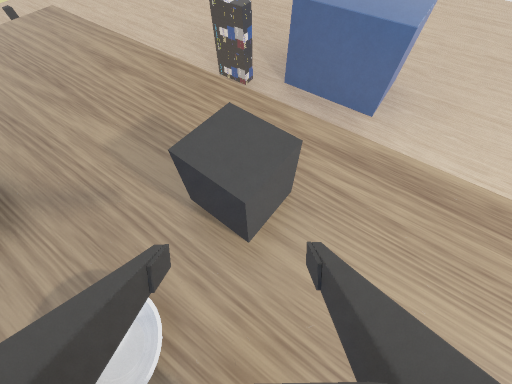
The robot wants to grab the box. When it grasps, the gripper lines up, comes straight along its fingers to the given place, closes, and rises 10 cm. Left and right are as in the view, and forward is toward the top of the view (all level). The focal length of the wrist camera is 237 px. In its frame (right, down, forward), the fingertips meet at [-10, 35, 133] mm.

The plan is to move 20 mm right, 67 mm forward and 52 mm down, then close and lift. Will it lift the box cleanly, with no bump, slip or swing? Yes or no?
No

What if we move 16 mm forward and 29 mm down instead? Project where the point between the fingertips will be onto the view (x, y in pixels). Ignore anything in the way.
[241, 244]

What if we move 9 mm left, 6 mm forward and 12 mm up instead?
[219, 235]

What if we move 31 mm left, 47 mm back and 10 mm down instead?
[172, 353]

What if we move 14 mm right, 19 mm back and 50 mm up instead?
[266, 262]
